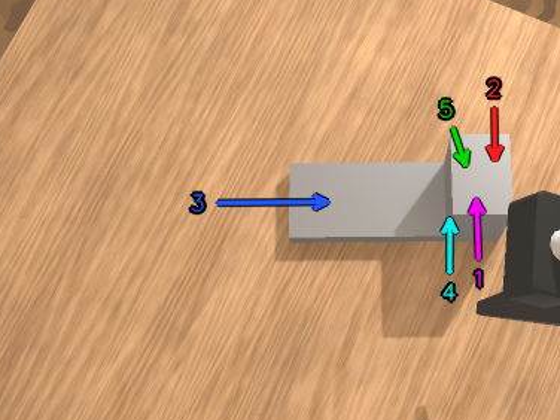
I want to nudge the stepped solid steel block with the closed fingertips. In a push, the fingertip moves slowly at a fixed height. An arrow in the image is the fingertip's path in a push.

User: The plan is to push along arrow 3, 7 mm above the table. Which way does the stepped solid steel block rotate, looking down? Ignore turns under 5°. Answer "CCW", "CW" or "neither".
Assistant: neither
